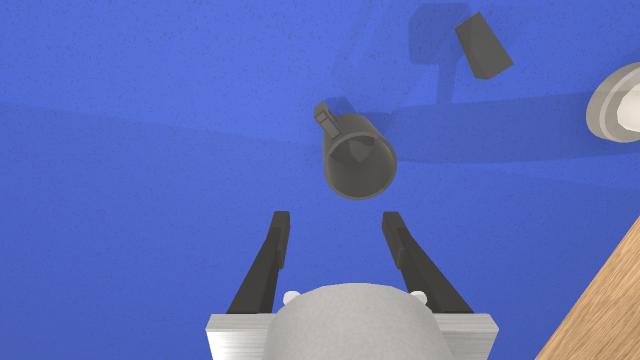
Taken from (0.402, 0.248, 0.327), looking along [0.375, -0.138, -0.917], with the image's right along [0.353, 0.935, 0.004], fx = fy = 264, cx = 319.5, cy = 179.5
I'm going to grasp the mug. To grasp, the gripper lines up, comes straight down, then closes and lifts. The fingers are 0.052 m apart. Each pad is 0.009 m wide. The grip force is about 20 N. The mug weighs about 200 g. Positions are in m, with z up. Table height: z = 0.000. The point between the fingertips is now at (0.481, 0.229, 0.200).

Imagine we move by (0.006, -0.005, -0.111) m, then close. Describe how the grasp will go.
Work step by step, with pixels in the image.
Open fingertips: (299, 164) and (353, 164)
Their height above the table: 0.089 m
Way in: clear.
The fingers overlap it by 0.008 m from their tips.
Width at the pads: 0.002 m
Once gripped, the pads press on it head-on.
Weight: about 200 g
Center of mass: (349, 146), 0.029 m horizontally from the middle of where it's gripped
The pads can hold that.
Answer: It's held firmly, and lifts cleanly.

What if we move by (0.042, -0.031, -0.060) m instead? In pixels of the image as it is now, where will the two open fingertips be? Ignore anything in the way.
(282, 232) and (343, 232)

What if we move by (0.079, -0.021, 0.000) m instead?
(306, 321) and (382, 321)
